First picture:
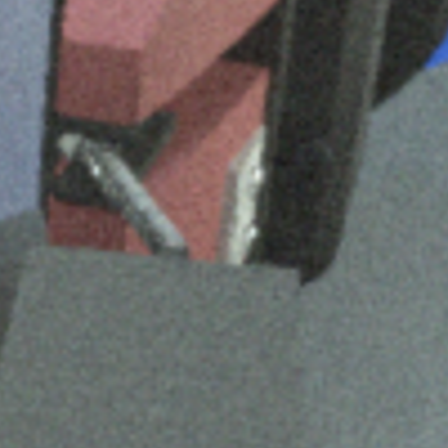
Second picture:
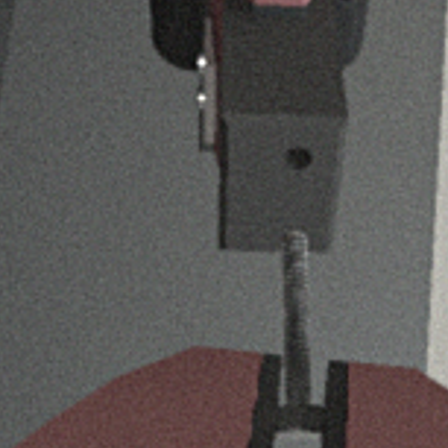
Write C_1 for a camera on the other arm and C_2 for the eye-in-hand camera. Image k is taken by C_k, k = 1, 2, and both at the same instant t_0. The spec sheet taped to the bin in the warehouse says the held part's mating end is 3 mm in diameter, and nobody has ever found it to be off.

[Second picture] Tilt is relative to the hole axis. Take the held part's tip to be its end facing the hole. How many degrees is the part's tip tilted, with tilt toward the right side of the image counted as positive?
2°
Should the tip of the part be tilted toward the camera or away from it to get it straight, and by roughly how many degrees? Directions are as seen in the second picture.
Away from the camera, 27°
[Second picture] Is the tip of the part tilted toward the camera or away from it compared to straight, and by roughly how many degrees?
Toward the camera, 27°
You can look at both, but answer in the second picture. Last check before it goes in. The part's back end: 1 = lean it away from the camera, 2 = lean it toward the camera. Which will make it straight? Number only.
2
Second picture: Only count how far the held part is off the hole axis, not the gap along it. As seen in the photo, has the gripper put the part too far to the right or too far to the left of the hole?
It has put it too far to the left.
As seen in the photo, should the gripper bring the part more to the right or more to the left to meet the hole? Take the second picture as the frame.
It should bring it more to the right.
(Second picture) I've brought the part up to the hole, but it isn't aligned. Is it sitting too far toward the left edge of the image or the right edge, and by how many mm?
The left edge, 1.1 mm
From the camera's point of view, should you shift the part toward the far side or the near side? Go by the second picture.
The near side
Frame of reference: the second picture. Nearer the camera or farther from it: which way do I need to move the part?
Nearer the camera.
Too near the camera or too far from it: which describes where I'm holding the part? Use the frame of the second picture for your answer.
Too far from it.
